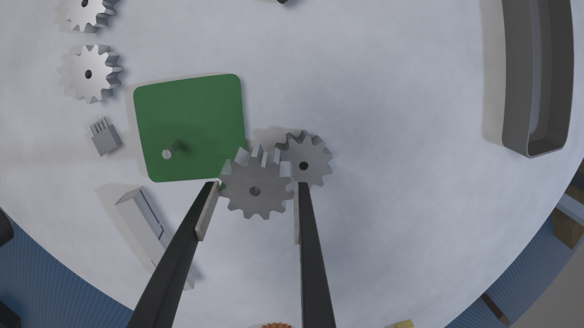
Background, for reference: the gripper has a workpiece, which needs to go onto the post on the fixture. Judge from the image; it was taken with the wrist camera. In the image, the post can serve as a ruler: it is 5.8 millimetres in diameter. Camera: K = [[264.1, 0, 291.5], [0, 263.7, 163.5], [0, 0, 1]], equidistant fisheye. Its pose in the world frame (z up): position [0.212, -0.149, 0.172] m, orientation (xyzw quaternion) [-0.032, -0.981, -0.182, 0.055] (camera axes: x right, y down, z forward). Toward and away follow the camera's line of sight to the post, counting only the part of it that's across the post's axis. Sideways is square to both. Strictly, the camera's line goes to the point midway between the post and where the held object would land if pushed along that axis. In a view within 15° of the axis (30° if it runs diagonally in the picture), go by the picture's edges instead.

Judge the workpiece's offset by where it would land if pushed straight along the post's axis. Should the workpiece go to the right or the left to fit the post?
It should go to the left.
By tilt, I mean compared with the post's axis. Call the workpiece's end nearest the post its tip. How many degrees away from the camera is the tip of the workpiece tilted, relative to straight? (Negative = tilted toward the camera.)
-11°
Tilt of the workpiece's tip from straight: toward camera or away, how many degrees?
Toward, 11°
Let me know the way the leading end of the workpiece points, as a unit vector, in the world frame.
[-0.12, -0.14, -0.98]
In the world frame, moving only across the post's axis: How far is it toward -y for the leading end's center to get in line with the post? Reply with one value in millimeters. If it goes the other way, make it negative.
15.8
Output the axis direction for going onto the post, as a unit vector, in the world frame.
[0.00, 0.00, -1.00]
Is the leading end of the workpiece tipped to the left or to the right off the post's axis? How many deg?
right, 2°
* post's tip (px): (166, 154)
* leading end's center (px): (258, 174)
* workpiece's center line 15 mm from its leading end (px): (255, 190)
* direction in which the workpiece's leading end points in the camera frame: [0.00, -0.49, 0.87]
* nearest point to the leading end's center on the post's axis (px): (164, 156)
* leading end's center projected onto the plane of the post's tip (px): (258, 172)
